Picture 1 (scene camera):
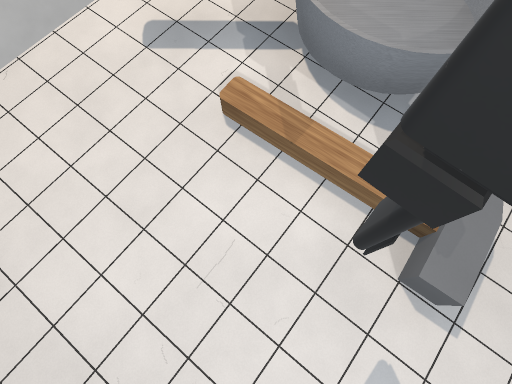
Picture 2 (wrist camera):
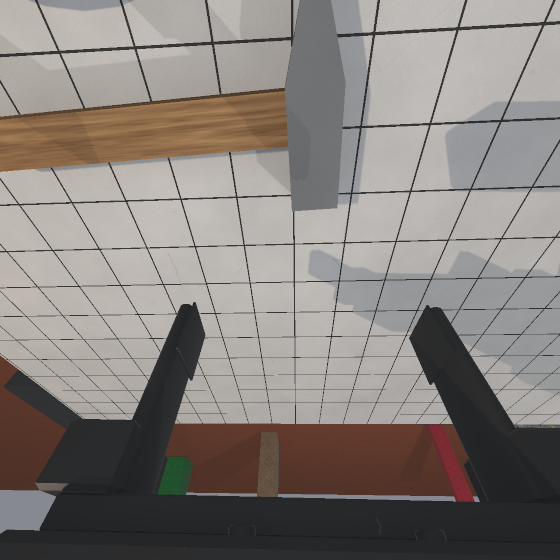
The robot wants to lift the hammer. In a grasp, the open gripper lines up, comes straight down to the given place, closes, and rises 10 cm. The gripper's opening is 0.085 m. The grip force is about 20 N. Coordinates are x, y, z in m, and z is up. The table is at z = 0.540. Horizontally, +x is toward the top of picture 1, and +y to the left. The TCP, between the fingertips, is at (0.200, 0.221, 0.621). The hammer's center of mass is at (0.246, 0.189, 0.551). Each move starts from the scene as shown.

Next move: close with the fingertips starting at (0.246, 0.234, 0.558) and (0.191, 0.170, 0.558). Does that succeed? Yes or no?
Yes

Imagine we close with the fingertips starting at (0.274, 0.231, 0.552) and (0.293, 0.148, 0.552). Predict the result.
A finger hits the hammer on the way in.

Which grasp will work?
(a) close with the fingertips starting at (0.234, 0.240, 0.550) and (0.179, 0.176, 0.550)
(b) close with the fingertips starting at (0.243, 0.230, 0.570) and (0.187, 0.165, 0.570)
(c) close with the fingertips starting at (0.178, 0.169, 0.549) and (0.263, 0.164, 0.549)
(a)

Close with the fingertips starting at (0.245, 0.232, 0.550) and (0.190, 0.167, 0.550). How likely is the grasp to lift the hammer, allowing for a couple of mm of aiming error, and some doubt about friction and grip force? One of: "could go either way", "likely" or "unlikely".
likely

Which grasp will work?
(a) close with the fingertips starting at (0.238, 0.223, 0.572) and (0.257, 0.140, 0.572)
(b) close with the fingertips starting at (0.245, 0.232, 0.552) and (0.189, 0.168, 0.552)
(b)

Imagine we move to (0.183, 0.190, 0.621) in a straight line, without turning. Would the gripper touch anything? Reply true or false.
false
